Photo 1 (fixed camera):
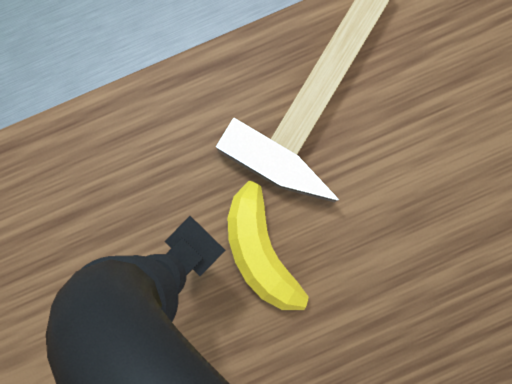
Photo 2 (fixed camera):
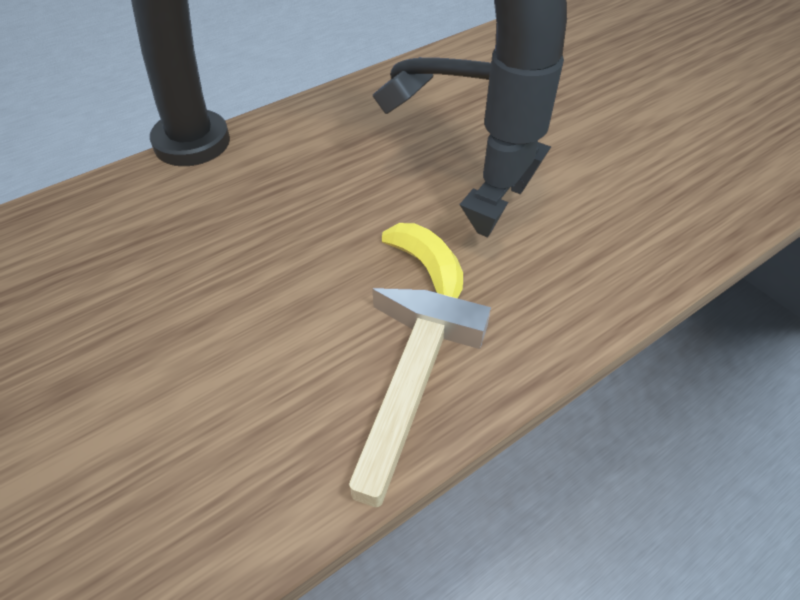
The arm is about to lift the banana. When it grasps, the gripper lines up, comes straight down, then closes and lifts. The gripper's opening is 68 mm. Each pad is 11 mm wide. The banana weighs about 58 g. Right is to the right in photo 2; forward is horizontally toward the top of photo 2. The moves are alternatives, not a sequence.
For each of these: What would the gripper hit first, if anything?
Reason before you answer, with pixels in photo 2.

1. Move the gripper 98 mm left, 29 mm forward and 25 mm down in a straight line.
Path of the gripper's tip: [501, 212] to [403, 210]
Height above the table: 28 mm to 3 mm
After 52 mm, a finger hits the banana at [427, 232].
Answer: The banana

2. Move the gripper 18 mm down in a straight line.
Path of the gripper's tip: [501, 212] to [498, 224]
Height above the table: 28 mm to 10 mm
Nothing is in the way.
Answer: Nothing

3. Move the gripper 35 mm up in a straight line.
Path of the gripper's tip: [501, 212] to [505, 185]
Height above the table: 28 mm to 63 mm
Nothing is in the way.
Answer: Nothing

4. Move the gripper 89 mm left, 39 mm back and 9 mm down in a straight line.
Path of the gripper's tip: [501, 212] to [413, 245]
Height above the table: 28 mm to 19 mm
After 34 mm, a finger hits the banana at [445, 245].
Answer: The banana

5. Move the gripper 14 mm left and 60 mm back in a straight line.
Path of the gripper's tip: [501, 212] to [492, 255]
Height above the table: 28 mm to 28 mm
Nothing is in the way.
Answer: Nothing
